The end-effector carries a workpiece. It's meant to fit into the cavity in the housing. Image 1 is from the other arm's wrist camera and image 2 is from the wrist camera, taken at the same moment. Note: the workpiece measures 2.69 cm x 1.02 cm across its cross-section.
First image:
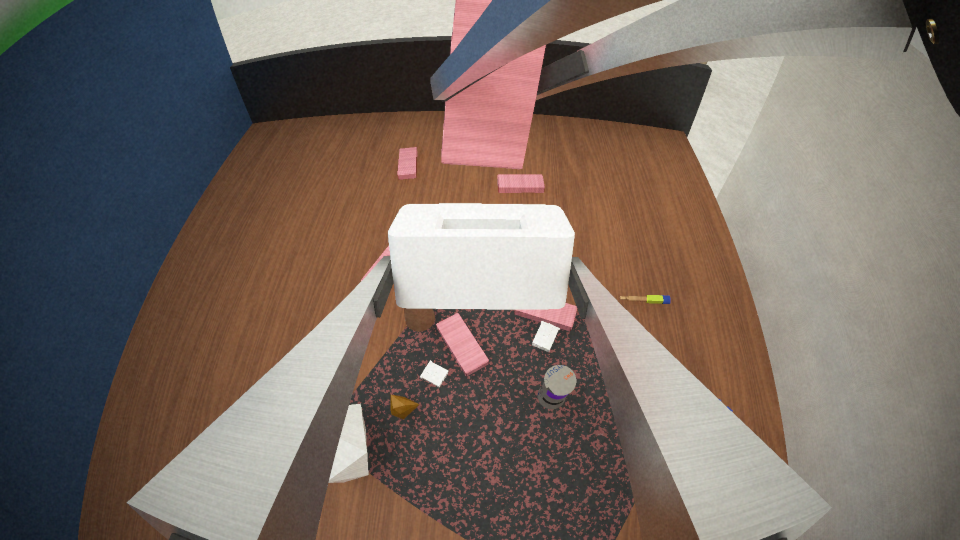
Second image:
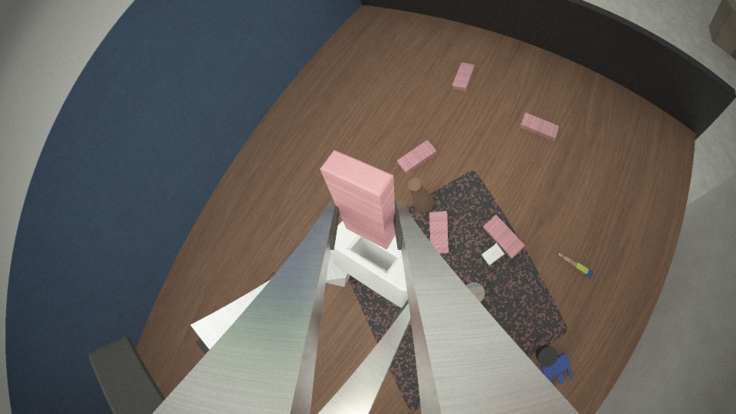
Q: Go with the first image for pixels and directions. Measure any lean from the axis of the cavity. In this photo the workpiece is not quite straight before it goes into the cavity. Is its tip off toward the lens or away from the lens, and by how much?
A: Away from the lens, 12°
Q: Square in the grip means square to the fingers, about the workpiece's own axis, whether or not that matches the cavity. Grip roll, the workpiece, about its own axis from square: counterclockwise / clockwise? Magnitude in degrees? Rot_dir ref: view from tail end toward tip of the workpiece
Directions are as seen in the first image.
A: 30 degrees clockwise
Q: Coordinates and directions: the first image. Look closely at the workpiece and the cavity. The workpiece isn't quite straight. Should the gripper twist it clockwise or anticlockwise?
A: clockwise
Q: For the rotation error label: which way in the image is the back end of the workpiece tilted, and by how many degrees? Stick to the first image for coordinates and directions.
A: Right, 7°
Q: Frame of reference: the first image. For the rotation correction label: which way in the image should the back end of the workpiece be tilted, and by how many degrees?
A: Left, 7°
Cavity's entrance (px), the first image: (481, 220)
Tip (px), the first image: (480, 160)
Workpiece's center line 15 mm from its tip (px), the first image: (486, 120)
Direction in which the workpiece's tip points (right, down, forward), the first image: [-0.12, 0.74, 0.66]
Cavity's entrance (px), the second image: (373, 252)
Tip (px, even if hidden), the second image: (370, 232)
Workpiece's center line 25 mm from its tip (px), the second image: (366, 214)
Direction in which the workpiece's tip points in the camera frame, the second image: [0.10, 0.43, 0.90]
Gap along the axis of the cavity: 22 mm
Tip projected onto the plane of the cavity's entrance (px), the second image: (372, 251)
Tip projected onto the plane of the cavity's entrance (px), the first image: (480, 220)
